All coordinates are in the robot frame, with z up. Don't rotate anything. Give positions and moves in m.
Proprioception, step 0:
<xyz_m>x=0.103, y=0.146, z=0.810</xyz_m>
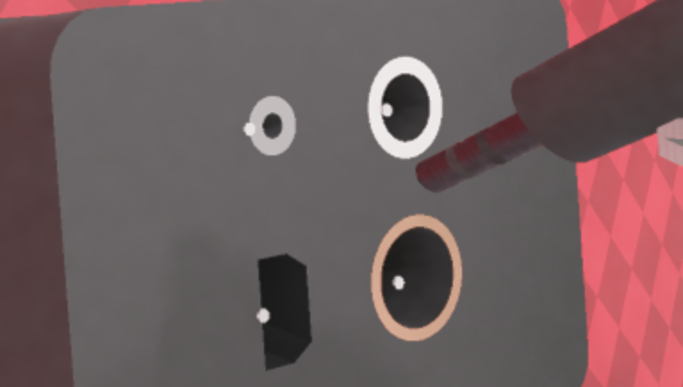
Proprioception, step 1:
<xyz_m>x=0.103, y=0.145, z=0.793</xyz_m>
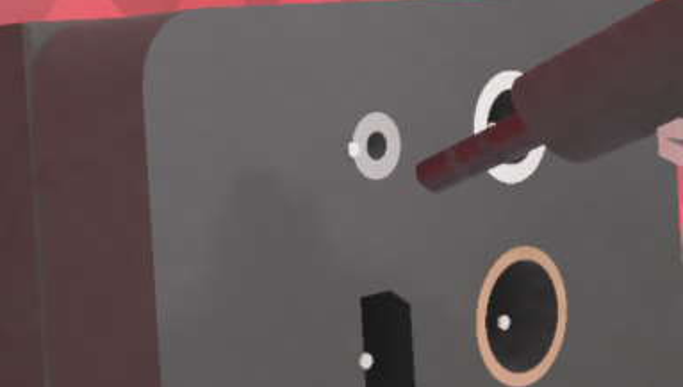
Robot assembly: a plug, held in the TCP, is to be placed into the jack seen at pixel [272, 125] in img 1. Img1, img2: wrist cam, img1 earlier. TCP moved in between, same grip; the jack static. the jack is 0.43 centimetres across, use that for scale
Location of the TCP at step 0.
x=0.103, y=0.146, z=0.810
